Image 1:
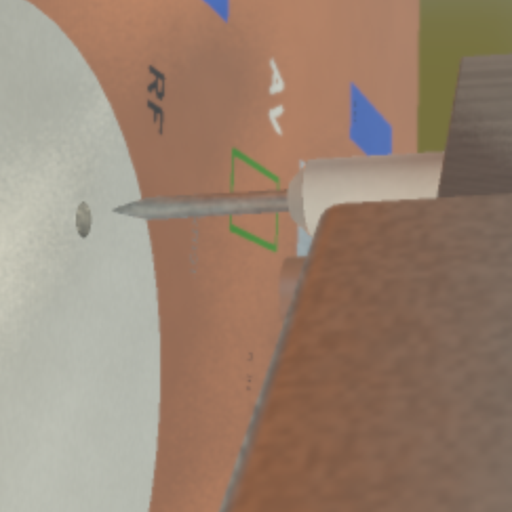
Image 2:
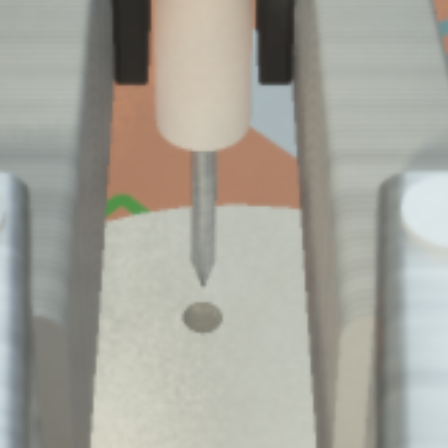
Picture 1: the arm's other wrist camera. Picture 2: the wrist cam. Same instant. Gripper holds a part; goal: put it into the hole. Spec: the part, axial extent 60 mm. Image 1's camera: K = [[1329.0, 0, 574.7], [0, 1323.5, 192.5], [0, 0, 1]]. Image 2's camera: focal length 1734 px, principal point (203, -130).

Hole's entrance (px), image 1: (83, 219)
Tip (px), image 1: (113, 210)
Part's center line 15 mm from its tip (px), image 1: (267, 201)
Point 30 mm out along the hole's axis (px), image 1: (393, 214)
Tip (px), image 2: (203, 285)
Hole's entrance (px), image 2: (202, 317)
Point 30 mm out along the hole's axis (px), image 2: (209, 63)
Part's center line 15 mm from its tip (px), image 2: (203, 158)
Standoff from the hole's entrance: 2.4 mm
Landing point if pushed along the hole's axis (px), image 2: (202, 303)
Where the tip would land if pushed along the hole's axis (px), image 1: (89, 211)
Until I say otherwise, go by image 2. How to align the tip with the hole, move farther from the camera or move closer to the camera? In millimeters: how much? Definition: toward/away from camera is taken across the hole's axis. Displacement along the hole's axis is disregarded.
1.5 mm closer
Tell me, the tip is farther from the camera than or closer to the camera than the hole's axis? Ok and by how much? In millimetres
1.5 mm farther
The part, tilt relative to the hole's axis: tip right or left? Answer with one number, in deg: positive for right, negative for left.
+1
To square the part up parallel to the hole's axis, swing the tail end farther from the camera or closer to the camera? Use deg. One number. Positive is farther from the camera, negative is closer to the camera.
-2
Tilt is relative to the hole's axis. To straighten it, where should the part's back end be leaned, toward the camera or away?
It should be leaned toward the camera.
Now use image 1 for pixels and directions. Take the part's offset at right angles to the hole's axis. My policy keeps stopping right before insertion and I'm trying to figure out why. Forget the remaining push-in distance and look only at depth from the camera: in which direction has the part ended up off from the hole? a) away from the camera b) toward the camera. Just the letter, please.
a
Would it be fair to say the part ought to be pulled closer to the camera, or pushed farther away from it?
pulled
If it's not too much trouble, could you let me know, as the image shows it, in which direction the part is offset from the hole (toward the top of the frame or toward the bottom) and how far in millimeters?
Toward the top of the frame, 0.8 mm
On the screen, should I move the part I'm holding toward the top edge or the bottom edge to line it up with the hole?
bottom
